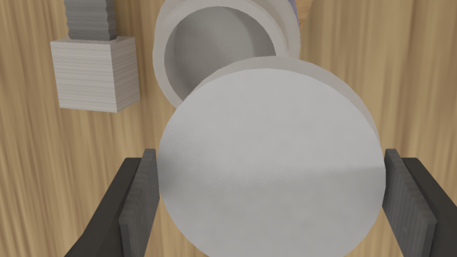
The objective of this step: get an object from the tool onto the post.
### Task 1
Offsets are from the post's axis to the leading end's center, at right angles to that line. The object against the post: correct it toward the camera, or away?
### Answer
toward the camera
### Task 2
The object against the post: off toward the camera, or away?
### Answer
away
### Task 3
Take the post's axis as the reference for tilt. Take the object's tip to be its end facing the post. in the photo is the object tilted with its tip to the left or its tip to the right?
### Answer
right
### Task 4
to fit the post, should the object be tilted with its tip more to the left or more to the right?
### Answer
left
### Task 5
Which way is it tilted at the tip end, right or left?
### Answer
right
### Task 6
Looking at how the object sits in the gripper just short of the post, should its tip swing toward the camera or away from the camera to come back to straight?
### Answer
Its tip should swing 2° toward the camera.
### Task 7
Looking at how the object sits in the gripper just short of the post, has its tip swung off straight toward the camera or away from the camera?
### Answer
Its tip has swung 2° away from the camera.
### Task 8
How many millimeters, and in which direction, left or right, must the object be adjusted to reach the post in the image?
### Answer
19 mm, left
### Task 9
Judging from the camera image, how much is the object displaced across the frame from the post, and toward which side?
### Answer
19 mm toward the right
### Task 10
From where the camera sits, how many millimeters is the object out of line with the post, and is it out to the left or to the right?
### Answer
19 mm, to the right
